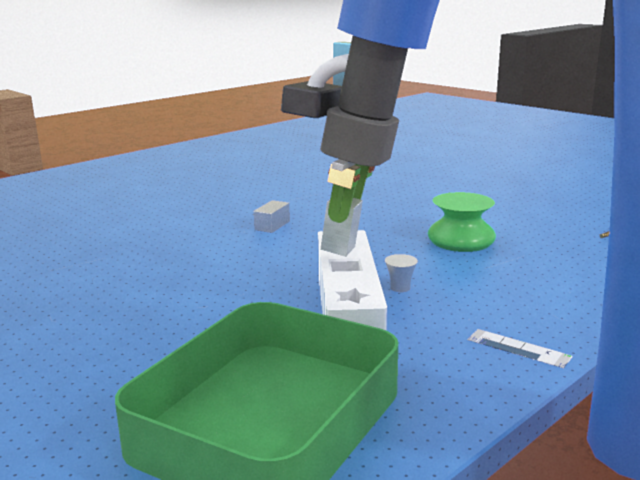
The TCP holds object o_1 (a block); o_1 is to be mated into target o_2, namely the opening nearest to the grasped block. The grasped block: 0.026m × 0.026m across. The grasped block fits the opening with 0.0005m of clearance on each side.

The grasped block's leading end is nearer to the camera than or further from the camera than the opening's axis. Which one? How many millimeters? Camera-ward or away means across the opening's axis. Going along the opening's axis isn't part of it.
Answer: Unclear from this view: somewhere between 8 mm nearer and 3 mm further. A closer look or another angle would help.
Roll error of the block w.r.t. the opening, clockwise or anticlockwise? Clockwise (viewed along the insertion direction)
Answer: clockwise
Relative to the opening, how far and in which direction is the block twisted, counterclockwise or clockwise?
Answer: It's twisted 24° clockwise.
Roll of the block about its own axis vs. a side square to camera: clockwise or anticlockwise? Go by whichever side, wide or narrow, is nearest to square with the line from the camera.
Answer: clockwise
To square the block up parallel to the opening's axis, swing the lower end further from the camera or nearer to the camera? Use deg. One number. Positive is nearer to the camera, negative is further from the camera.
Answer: 3
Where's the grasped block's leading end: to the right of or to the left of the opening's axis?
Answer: left
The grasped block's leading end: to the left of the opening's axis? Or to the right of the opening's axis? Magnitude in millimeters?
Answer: 7 mm left
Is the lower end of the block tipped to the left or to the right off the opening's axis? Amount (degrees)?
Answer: 8° left
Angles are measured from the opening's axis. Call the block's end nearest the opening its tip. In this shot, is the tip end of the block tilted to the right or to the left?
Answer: It's tilted to the left.
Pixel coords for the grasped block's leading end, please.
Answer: (337,248)
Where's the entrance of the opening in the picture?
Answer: (345,264)
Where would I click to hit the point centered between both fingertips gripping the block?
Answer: (341,217)
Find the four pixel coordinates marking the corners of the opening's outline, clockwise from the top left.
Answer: (330,259), (358,259), (360,270), (332,270)
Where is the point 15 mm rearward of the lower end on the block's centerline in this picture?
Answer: (340,234)
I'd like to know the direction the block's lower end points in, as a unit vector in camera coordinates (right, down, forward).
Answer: [-0.13, 0.90, 0.41]
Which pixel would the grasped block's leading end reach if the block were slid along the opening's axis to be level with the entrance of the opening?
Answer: (337,265)
